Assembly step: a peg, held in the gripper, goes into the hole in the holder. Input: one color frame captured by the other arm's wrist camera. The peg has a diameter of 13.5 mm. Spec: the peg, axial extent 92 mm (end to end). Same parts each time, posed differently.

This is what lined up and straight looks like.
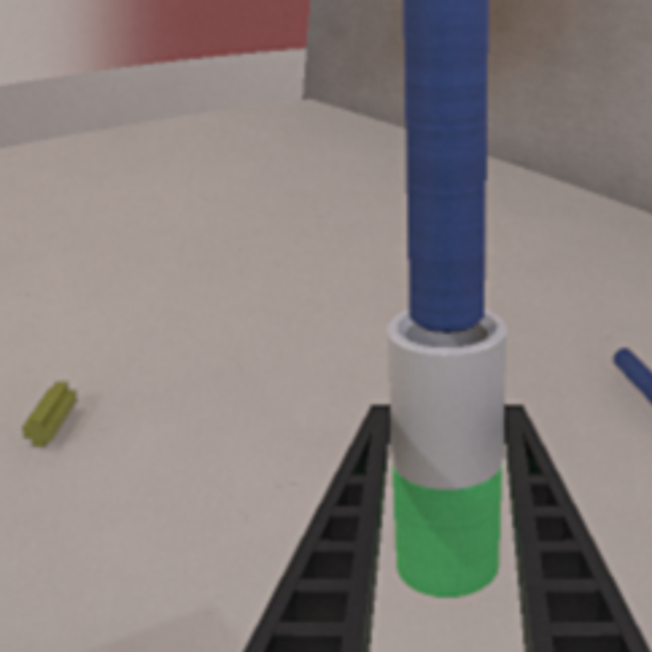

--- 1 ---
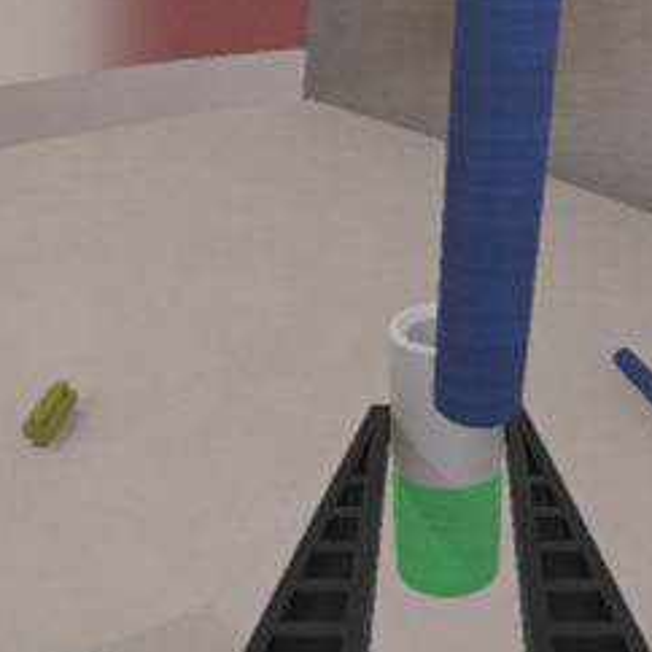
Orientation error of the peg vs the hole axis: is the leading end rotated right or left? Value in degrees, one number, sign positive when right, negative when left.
-3

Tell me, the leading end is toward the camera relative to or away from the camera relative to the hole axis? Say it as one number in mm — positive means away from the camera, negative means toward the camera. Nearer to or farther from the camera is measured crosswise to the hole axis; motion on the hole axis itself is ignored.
-30.3

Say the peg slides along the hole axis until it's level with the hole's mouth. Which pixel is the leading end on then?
(476, 411)

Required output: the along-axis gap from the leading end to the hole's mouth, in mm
0.5

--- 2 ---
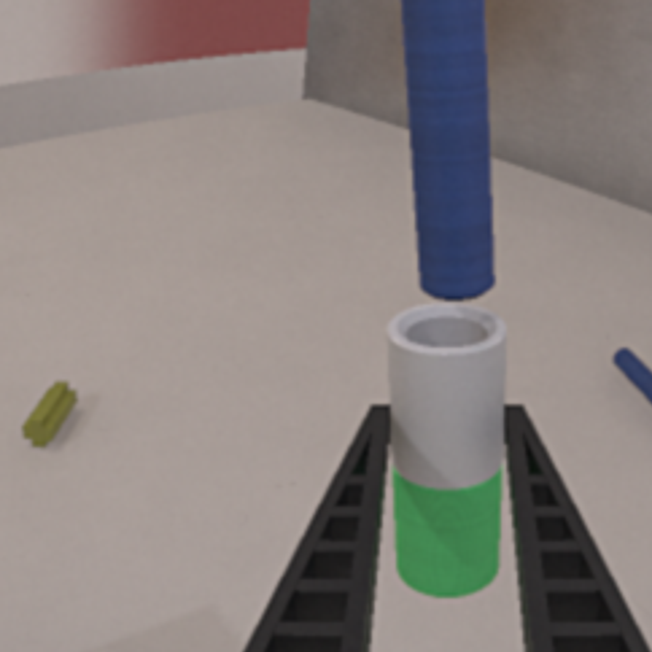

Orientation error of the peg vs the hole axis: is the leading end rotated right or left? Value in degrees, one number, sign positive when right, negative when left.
3

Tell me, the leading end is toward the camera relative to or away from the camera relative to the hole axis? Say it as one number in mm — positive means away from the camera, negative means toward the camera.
2.8

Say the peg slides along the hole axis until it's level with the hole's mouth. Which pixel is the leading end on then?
(457, 319)

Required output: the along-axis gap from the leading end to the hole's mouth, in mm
5.8

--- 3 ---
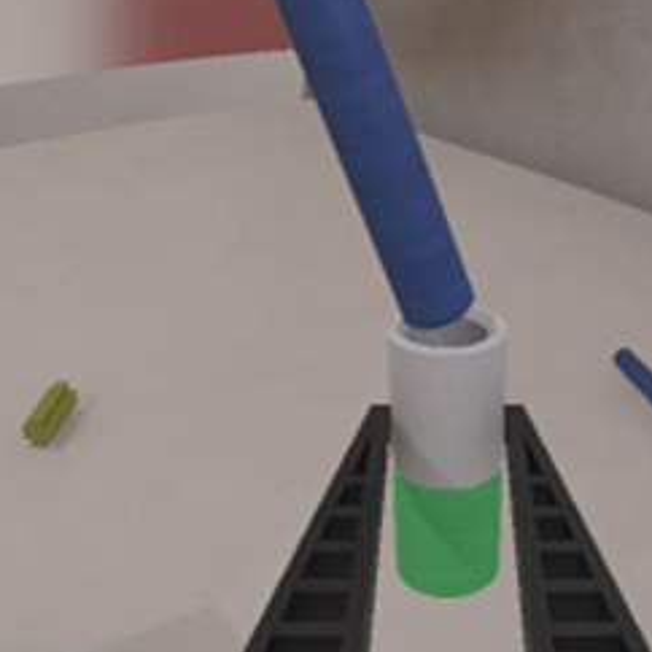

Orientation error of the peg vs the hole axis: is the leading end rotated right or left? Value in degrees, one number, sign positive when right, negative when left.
18

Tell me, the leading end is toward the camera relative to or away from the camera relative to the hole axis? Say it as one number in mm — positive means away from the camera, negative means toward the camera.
1.4

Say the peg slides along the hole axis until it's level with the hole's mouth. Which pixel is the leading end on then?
(441, 322)

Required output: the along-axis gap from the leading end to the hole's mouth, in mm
1.9

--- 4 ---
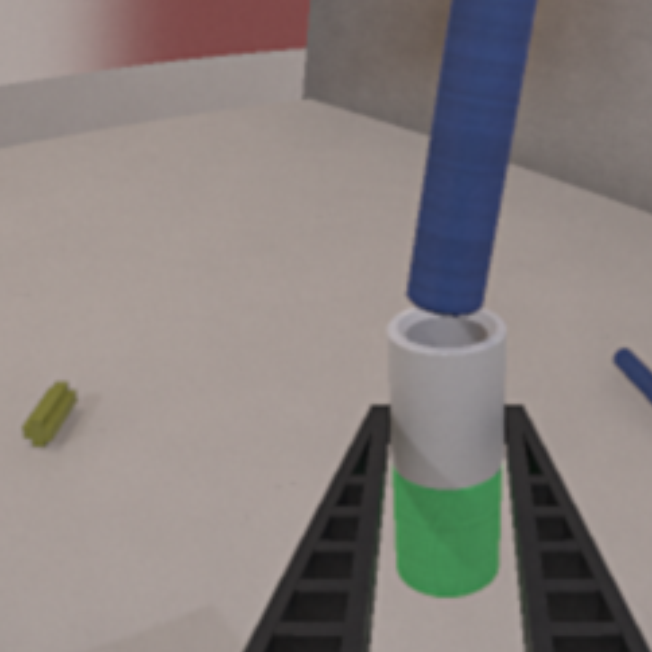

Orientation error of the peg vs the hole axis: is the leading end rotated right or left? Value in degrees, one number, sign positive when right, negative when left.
-9

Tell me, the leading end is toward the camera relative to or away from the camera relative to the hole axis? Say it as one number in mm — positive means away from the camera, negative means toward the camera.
-3.6

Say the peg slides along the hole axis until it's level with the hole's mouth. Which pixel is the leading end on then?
(443, 334)

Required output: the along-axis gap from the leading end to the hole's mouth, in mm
5.6

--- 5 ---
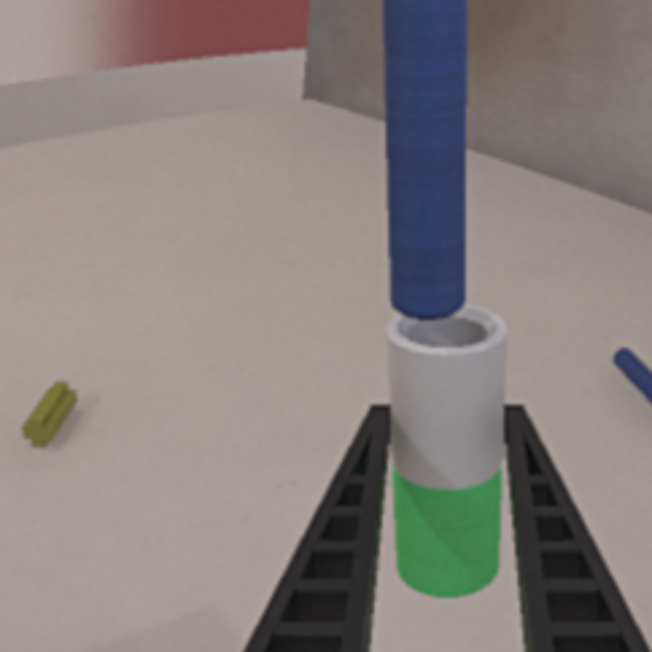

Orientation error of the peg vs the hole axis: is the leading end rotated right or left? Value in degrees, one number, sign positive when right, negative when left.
0

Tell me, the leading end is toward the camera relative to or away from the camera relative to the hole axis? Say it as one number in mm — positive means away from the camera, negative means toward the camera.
2.2

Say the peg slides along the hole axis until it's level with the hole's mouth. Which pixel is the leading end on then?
(428, 320)

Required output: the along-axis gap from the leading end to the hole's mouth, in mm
2.7

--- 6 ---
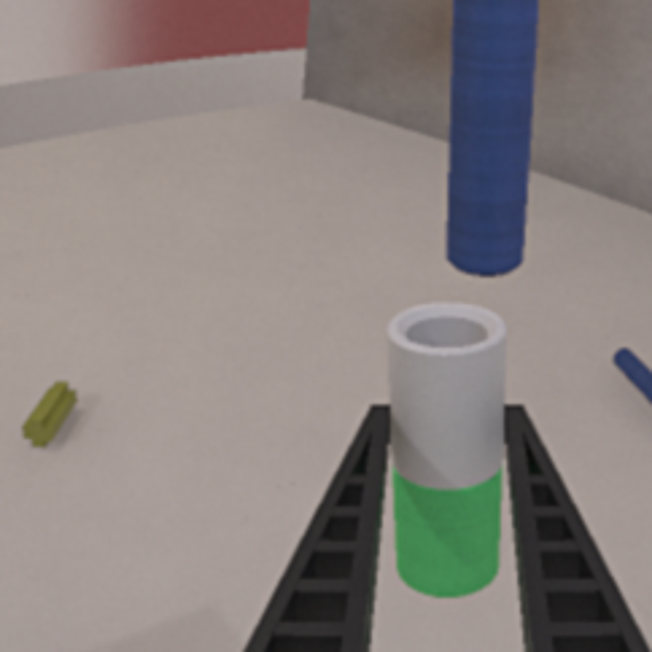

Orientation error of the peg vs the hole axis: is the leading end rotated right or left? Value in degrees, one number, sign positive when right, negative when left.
-2

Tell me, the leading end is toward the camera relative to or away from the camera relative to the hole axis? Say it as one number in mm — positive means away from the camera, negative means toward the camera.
0.6

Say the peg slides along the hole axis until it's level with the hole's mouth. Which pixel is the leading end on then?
(483, 324)

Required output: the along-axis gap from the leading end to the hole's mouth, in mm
11.6

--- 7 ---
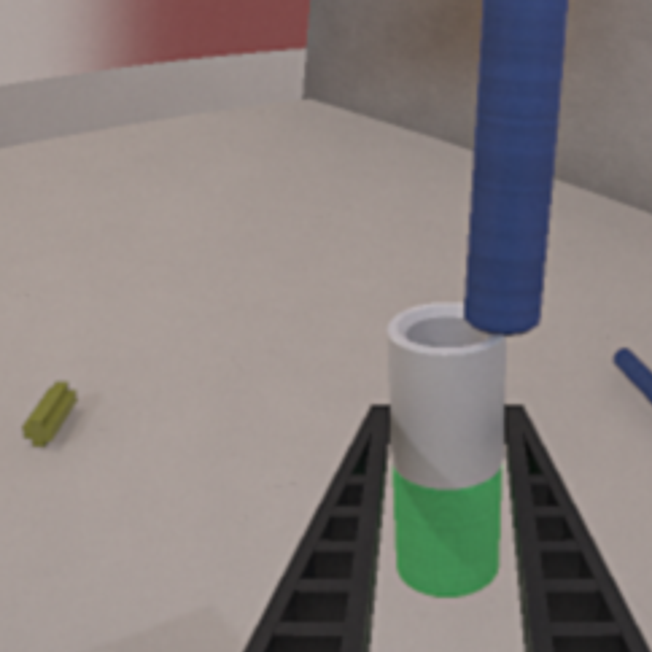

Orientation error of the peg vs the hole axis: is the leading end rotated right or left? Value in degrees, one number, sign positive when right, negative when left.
-3

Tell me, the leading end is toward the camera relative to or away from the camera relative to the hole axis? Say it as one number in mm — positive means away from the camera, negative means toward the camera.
-3.4

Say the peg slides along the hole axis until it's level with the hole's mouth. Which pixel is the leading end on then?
(501, 334)

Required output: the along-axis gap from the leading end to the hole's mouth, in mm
2.1
